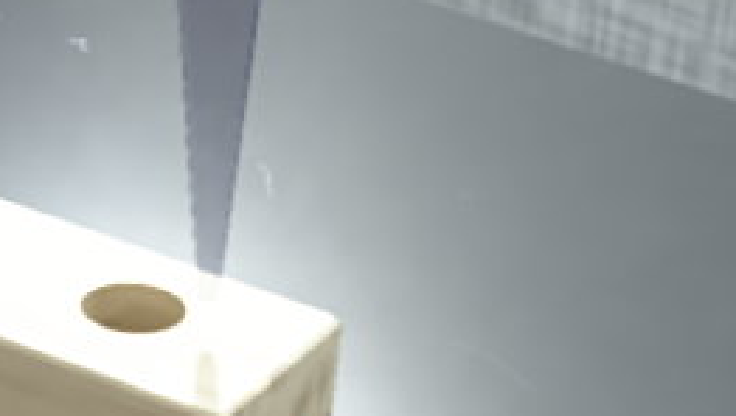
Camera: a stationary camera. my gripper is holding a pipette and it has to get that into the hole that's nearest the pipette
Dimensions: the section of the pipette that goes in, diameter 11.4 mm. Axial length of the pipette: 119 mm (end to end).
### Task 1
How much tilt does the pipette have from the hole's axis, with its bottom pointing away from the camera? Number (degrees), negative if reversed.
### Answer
-3

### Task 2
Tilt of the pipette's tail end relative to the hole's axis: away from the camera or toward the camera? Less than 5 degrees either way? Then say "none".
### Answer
none
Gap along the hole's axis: 3.5 mm
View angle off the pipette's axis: 64 degrees
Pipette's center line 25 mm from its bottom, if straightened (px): (223, 84)
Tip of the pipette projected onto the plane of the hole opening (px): (205, 327)
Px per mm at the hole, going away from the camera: 4.7
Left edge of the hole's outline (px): (78, 303)
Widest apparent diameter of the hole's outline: 111 px
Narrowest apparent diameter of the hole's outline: 55 px

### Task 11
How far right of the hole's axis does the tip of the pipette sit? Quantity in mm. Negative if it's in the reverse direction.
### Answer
7.7

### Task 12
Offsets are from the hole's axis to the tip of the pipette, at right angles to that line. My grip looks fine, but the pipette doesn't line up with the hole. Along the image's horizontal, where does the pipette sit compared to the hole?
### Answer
To the right of it.

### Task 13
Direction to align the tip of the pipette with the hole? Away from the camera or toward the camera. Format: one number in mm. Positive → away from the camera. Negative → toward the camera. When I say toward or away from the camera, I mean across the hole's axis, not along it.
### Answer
3.2

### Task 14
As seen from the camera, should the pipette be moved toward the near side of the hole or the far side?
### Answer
far
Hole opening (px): (133, 307)
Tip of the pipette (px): (207, 299)
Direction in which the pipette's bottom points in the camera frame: [-0.07, 0.88, 0.47]
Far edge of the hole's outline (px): (135, 280)
